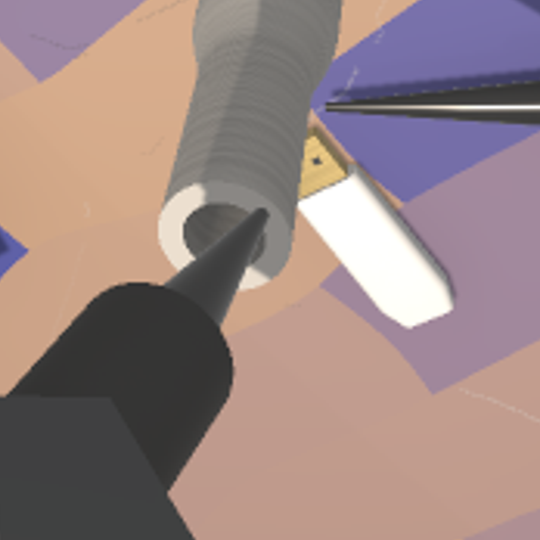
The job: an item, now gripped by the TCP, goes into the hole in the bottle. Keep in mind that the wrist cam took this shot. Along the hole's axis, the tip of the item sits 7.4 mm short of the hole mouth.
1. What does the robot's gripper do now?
Swing the item's rear end 11.1 degrees right and 8.5 degrees away from the camera, pivoting on its tip. Move the item 4 mm left and 9 mm away from the camera. Then push it straight in.
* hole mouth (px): (223, 236)
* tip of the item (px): (261, 214)
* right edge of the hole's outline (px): (265, 246)
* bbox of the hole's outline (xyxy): [182, 202, 265, 270]
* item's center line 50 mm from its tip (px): (132, 383)
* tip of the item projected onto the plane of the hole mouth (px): (266, 184)
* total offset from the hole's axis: 10 mm
